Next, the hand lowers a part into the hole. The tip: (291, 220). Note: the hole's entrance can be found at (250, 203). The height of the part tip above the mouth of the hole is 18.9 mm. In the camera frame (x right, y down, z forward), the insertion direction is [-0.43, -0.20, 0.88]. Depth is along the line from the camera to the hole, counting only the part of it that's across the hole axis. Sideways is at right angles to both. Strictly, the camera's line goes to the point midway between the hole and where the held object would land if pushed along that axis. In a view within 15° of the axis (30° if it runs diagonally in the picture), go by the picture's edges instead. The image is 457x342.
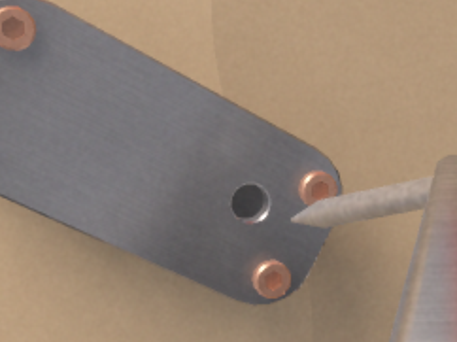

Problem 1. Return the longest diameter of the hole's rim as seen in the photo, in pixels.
38 px
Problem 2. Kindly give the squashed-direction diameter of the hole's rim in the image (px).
36 px
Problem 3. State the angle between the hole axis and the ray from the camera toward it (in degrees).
18°
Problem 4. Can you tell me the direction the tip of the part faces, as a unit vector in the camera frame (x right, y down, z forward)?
[-0.81, 0.13, 0.58]
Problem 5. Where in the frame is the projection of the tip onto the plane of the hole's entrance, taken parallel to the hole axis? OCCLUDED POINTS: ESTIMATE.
(252, 198)
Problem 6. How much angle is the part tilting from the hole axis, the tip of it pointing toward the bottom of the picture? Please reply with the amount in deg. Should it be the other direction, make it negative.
29
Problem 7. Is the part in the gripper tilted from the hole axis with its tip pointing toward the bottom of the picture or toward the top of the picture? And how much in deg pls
down, 29°
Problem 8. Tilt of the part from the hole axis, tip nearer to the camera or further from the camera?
nearer
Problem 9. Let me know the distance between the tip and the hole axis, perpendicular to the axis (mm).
0.8 mm
